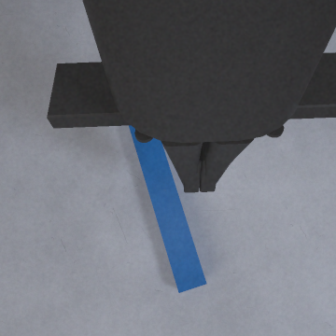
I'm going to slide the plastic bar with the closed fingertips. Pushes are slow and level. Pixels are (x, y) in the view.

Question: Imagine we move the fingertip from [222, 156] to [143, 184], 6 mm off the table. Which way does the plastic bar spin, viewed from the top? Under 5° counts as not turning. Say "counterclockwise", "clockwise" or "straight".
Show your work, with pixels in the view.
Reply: In the view, it goes mostly left.
The center of mass is at [162, 188].
The push's line passes above the center of mass.
Pushing left, above the center of mass, turns it counterclockwise.
Answer: counterclockwise
